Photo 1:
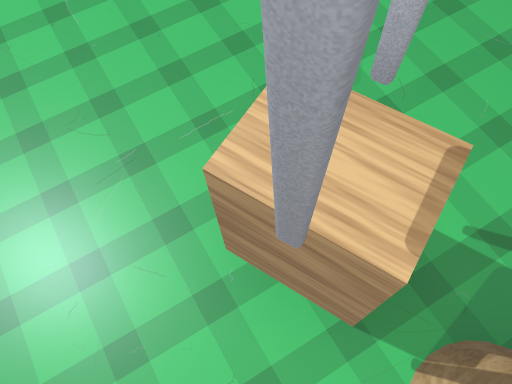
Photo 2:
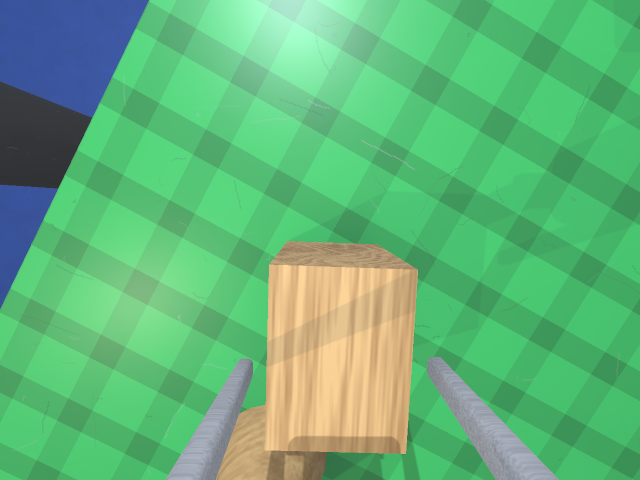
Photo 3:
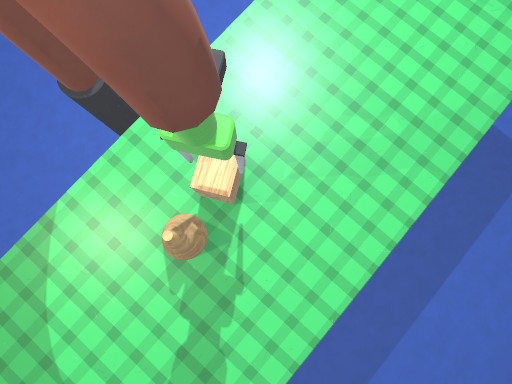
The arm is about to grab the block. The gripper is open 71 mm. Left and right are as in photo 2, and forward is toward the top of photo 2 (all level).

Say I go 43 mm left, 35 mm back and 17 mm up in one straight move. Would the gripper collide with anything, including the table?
No.
